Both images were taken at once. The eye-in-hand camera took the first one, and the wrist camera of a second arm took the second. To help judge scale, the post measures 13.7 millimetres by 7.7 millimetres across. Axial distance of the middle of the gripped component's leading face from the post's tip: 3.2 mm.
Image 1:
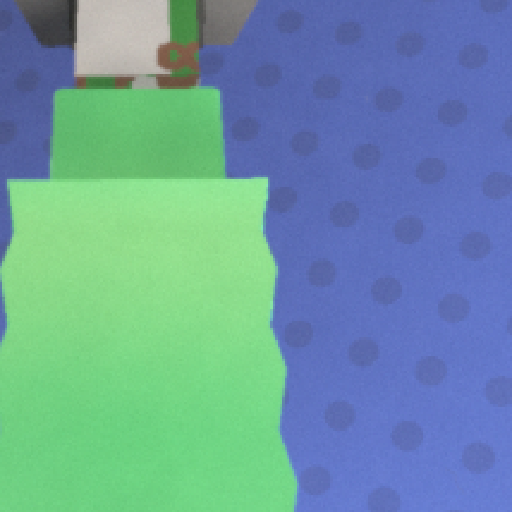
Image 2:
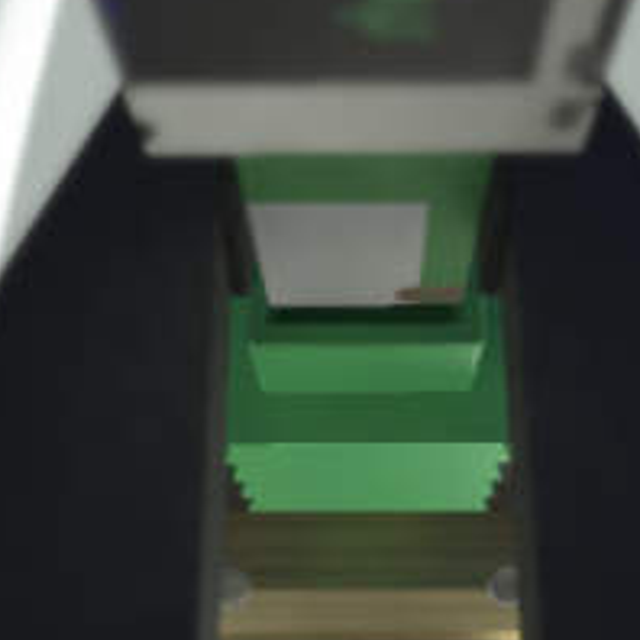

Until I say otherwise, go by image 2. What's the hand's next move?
It's lined up and straight, so slide it straight on.
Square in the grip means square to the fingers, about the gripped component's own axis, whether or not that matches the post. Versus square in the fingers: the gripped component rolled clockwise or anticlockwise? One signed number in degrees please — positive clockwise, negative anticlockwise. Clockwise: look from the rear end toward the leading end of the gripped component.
0
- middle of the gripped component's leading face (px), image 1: [137, 128]
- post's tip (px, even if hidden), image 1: [137, 110]
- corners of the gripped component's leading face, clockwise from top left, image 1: [53, 87], [220, 85], [215, 167], [59, 169]
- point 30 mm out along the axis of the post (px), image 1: [138, 313]
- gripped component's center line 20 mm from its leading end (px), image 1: [138, 261]
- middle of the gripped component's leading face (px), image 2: [364, 267]
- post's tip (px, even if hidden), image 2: [364, 255]
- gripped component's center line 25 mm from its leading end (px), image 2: [365, 336]
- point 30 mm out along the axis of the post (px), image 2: [365, 338]
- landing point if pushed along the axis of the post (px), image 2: [364, 256]
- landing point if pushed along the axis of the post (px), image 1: [137, 109]
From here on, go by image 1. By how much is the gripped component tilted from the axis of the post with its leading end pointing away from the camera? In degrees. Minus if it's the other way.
0
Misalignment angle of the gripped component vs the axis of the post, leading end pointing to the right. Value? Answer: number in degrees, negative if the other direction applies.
0
